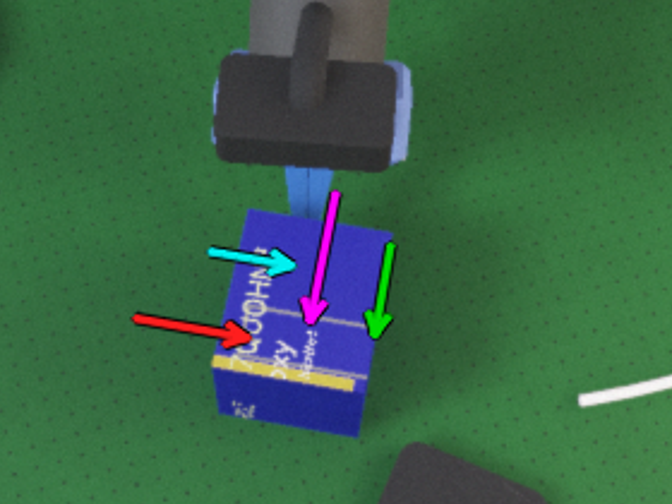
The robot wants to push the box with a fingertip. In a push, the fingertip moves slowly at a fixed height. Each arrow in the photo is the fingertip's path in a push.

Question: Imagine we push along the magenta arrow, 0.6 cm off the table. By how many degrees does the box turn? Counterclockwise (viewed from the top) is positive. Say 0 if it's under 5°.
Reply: 0
